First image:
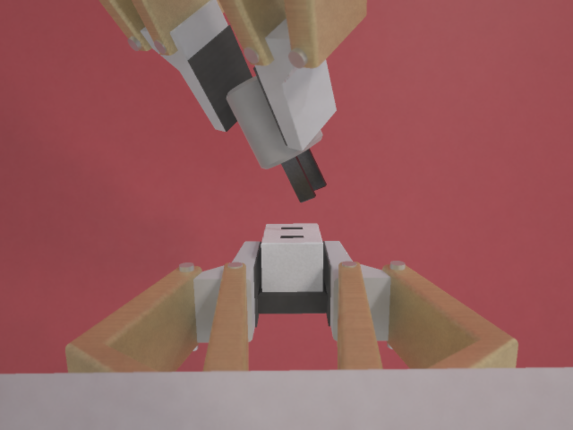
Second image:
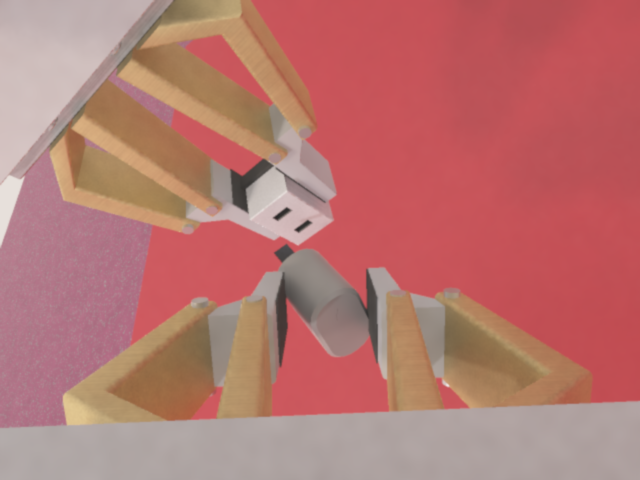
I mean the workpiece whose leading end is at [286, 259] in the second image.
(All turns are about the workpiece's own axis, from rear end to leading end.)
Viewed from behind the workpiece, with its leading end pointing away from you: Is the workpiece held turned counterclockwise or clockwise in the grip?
Counterclockwise
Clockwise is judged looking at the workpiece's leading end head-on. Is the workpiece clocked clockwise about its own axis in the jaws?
Yes
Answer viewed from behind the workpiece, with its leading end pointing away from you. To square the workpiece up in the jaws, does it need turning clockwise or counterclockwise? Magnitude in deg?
Clockwise, 21 deg
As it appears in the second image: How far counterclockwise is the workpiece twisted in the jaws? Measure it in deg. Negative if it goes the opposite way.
+21
